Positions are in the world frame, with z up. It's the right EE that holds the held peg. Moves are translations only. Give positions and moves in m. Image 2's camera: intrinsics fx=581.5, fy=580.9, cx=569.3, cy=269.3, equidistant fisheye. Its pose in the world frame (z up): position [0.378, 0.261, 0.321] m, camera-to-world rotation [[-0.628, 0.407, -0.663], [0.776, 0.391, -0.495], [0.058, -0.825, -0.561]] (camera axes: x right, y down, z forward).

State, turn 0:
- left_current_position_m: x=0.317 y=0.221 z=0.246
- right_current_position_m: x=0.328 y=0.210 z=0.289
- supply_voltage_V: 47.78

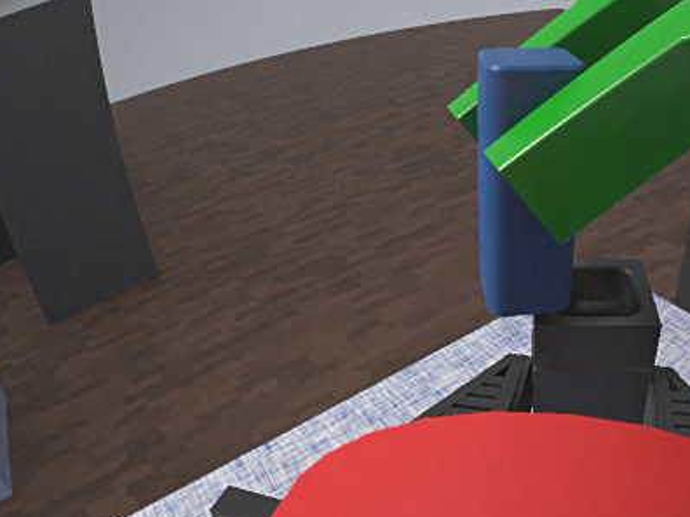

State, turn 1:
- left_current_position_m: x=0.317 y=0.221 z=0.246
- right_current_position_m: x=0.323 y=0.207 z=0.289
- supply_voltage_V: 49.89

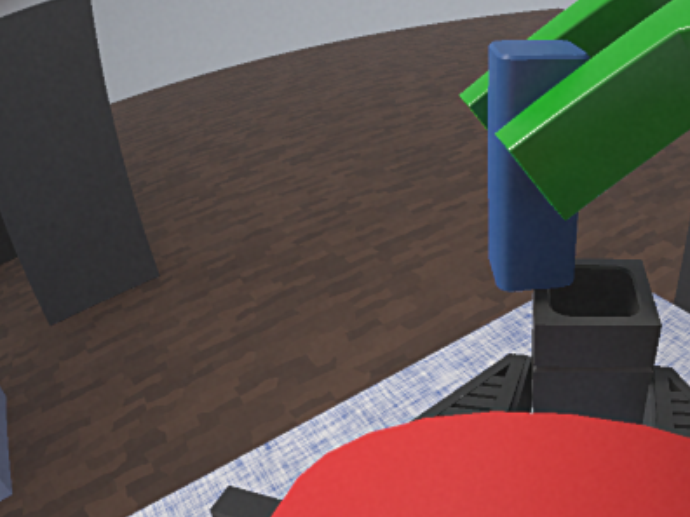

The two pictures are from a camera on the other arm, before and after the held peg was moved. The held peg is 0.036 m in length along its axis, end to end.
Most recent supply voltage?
49.89 V
